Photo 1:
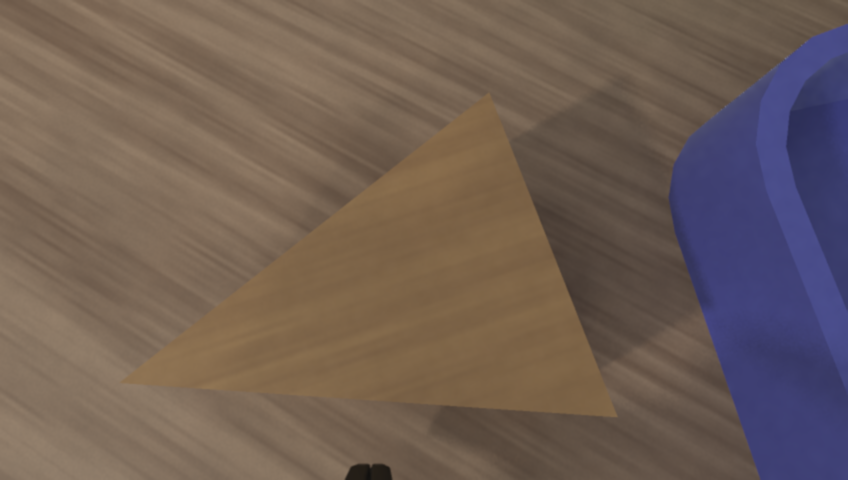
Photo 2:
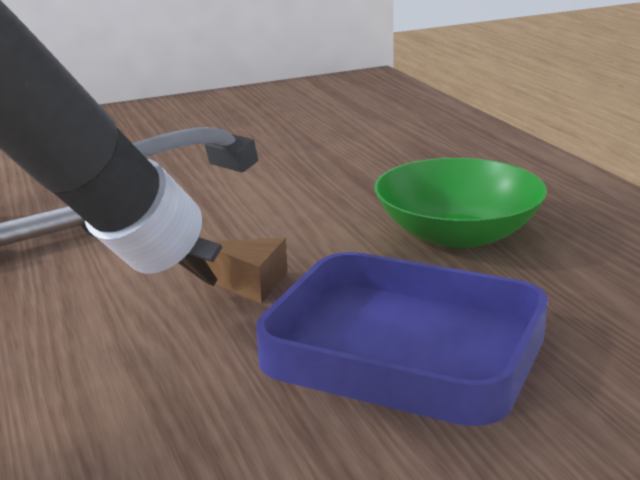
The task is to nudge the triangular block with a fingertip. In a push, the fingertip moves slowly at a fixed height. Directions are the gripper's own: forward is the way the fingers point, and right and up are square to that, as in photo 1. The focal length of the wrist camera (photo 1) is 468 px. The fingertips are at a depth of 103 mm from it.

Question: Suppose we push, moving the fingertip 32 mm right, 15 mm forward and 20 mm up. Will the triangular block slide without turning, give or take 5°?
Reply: No

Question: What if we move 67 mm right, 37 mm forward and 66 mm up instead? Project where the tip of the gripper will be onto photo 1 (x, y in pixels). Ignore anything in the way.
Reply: (663, 138)

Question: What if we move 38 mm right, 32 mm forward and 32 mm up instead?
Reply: (530, 275)
